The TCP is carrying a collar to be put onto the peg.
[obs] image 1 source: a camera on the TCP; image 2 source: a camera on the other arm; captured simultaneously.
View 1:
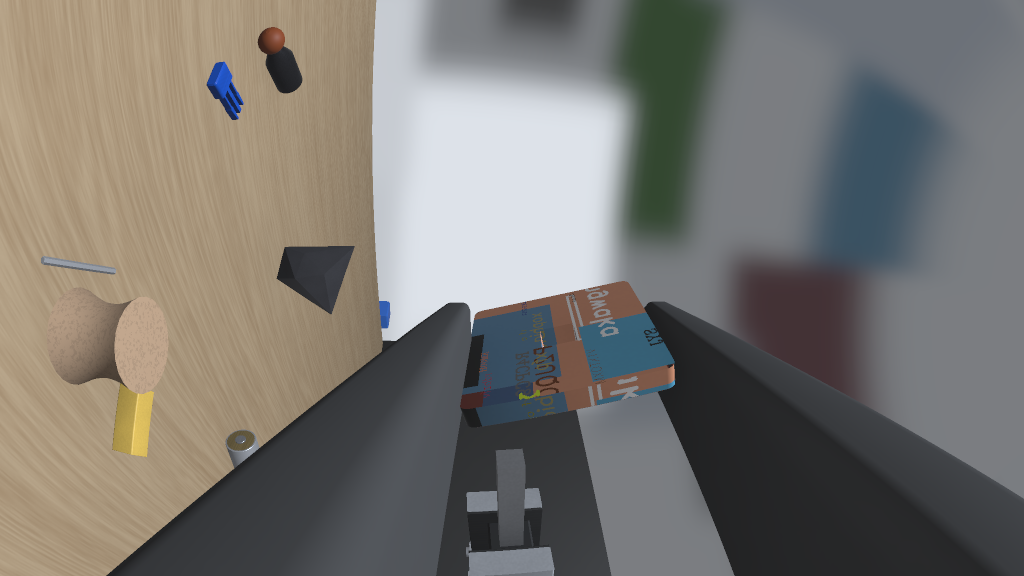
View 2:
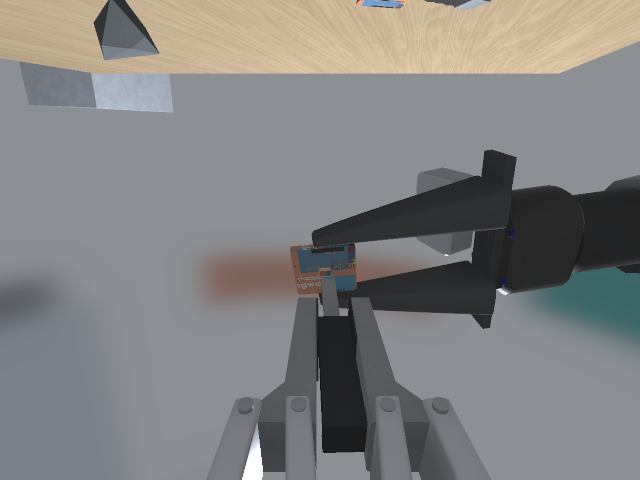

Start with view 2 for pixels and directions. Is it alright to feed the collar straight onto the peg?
No. Tilt the collar's back end 13 deg to the far side, pivoting on its leading end. Twist it 6 deg counterclockwise, as seen from its back end. Move the collar 1.0 mm right and 11.2 mm to the near side. Then slide it straight on.

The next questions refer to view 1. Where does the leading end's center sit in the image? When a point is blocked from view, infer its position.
(561, 353)

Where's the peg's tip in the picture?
(510, 458)

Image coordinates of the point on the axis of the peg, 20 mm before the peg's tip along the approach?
(510, 395)

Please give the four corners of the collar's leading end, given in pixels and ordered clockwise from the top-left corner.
(480, 328), (629, 296), (678, 387), (465, 430)

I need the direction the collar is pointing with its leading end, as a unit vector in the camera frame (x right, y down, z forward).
[0.23, 0.89, 0.39]

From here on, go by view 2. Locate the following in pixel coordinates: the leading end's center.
(325, 272)

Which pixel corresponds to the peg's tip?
(328, 283)

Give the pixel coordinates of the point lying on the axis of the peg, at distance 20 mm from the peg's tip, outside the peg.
(326, 264)

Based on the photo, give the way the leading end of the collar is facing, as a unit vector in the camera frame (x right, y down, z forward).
[0.02, 0.62, -0.79]

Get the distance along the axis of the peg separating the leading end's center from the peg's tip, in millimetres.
30.3 mm

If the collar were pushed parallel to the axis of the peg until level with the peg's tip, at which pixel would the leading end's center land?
(327, 300)

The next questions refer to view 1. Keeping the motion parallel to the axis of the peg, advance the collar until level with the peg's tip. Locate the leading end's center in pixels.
(554, 455)
